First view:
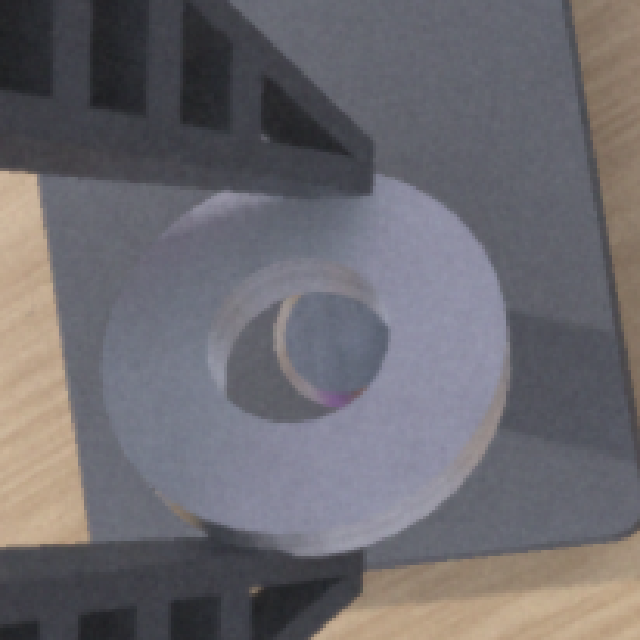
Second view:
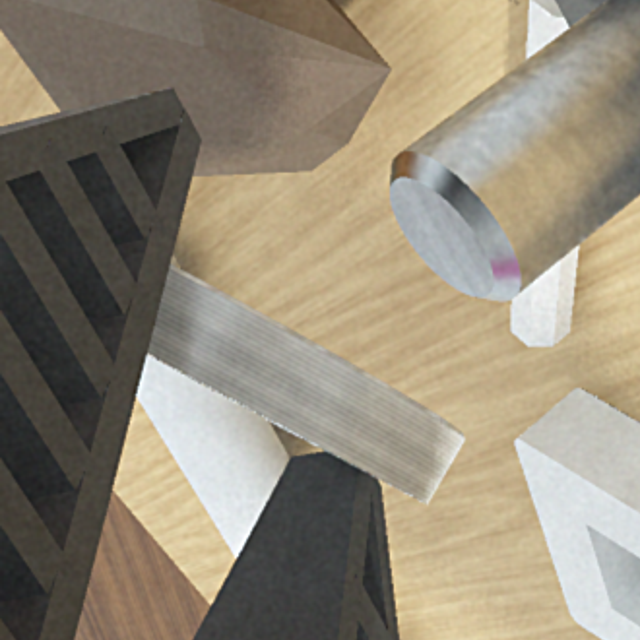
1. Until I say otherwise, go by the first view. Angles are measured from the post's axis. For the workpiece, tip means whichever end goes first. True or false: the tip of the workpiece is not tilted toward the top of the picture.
True
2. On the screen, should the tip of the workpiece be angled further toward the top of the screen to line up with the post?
Yes
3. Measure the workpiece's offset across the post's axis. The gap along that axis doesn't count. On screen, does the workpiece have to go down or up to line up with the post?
Up
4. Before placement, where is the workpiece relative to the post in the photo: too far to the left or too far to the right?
It's too far to the right.
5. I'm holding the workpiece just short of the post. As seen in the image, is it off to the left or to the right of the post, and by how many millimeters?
To the right, 1 mm
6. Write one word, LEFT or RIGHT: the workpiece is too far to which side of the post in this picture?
RIGHT
